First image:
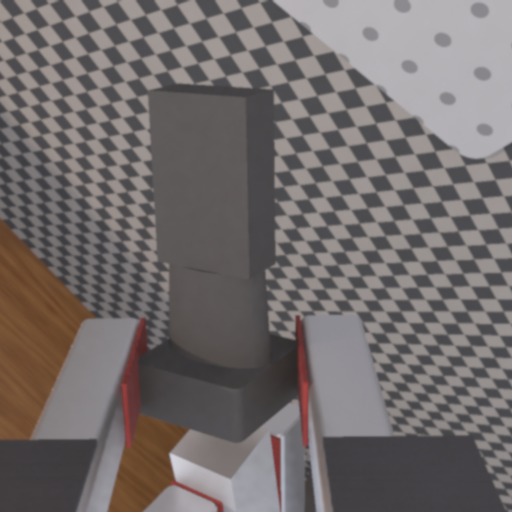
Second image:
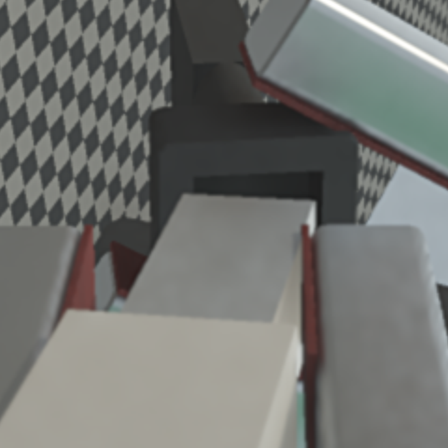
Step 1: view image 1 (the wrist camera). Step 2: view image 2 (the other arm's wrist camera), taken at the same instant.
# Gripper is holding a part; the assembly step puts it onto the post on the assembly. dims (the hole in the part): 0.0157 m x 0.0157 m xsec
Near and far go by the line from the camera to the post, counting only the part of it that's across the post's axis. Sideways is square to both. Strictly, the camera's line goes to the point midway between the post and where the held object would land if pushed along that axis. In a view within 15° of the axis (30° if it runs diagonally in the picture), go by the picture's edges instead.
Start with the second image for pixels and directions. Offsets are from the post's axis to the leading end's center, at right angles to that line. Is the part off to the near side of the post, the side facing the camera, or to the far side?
far
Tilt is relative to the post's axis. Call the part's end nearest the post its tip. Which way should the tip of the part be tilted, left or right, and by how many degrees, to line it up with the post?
Left, 18 degrees
